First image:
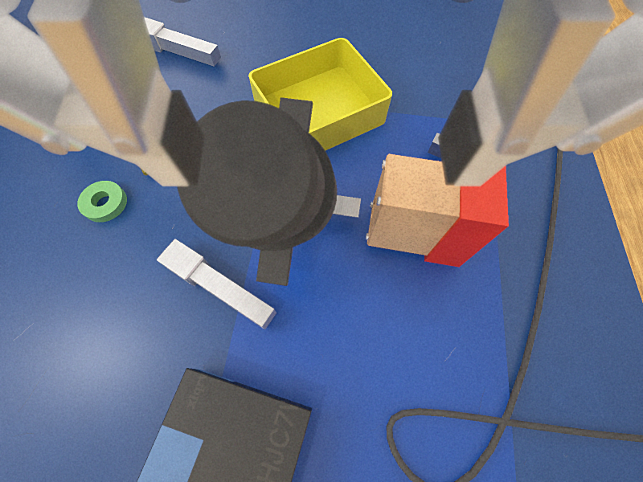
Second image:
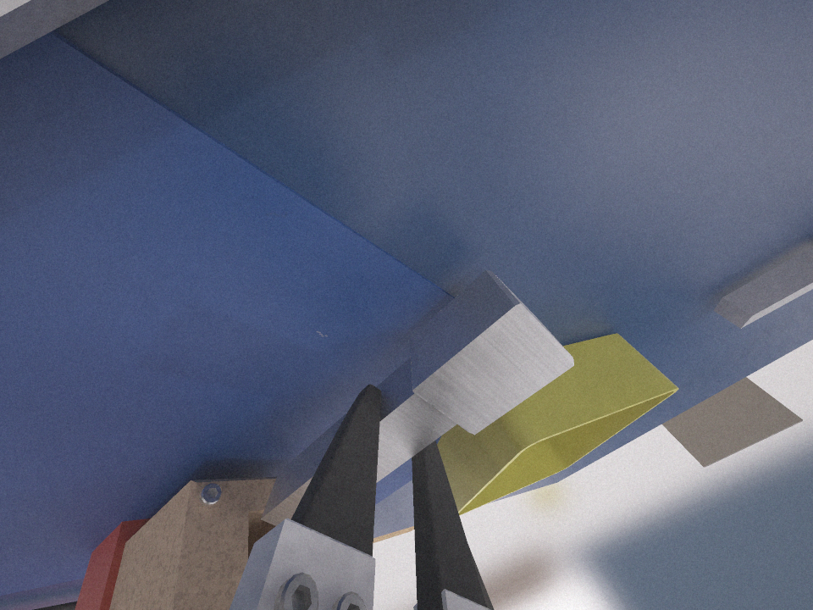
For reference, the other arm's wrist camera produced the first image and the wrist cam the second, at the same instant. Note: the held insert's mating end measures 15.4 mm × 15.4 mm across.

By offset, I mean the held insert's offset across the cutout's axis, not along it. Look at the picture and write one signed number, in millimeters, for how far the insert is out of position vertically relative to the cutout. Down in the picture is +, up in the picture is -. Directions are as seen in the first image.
+3 mm
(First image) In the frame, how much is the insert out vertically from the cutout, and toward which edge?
3 mm, toward the bottom edge
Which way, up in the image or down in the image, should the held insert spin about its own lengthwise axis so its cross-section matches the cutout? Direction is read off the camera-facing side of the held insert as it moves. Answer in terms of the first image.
up
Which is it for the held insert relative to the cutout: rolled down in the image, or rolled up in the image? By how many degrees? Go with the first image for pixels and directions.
down, 27°
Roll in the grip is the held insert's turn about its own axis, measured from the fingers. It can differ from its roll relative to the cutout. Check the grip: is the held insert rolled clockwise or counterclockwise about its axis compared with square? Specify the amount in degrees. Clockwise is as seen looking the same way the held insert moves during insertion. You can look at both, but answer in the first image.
0°
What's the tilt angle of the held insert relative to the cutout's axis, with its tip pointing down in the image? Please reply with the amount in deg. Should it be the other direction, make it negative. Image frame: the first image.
-1
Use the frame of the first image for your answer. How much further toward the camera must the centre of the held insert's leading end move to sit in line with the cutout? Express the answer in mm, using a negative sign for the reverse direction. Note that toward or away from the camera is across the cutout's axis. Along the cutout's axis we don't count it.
4
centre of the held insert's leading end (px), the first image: [359, 208]
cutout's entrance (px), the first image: [373, 207]
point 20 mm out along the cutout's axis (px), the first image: [349, 203]
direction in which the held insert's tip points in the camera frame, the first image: [0.99, 0.15, -0.07]
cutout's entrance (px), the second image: [271, 534]
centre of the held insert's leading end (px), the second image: [289, 503]
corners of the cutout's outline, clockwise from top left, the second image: [248, 511], [290, 506], [293, 558], [247, 570]
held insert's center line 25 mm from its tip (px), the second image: [334, 467]
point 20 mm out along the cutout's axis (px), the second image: [306, 509]
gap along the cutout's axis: 11 mm
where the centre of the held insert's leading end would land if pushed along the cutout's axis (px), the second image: [270, 517]
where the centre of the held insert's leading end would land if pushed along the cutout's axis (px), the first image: [372, 210]
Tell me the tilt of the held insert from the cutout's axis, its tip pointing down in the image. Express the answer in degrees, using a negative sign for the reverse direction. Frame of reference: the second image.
1
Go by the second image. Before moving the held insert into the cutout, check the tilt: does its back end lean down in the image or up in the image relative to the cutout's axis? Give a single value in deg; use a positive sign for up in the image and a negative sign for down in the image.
1
